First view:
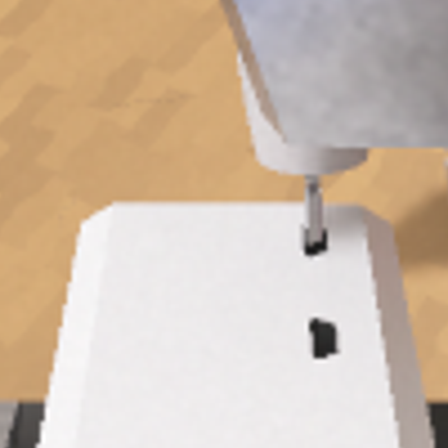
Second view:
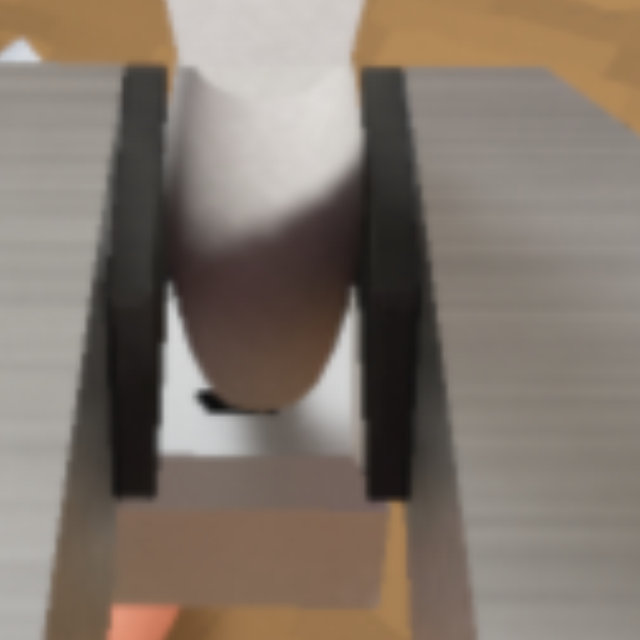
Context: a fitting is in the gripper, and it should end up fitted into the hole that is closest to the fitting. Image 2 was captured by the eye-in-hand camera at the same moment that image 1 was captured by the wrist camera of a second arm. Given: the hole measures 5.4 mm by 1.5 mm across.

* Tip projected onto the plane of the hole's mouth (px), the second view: [261, 402]
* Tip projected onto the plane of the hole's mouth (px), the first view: [313, 233]
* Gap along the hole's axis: 0.0 cm

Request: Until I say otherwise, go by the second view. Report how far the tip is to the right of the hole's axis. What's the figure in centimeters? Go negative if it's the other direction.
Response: 0.1

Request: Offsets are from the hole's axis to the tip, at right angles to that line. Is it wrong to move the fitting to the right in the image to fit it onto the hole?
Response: Yes
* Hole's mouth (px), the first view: [314, 240]
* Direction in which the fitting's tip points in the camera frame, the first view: [0.02, 0.91, 0.41]

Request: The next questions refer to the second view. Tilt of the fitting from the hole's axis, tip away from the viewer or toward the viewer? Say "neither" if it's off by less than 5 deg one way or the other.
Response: neither
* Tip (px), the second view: [261, 400]
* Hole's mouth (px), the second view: [241, 402]
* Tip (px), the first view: [313, 230]
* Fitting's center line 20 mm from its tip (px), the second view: [263, 202]
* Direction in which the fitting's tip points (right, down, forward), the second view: [0.00, 0.63, 0.78]
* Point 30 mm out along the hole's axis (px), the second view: [241, 98]

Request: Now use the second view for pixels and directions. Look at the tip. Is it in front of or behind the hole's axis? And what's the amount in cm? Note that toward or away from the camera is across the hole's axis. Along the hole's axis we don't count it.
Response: 0.0 cm

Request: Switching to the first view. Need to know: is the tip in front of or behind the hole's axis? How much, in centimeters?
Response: 0.1 cm behind

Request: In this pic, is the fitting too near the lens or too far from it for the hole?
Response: Too far
